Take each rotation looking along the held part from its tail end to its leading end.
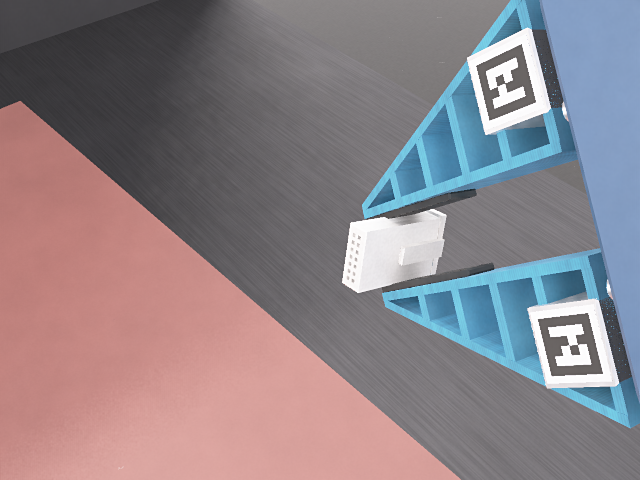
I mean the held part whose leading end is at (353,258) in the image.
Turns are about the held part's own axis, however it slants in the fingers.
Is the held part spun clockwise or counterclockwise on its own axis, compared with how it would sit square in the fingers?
Counterclockwise

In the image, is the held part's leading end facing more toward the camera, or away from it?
Toward

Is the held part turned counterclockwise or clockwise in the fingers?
Counterclockwise
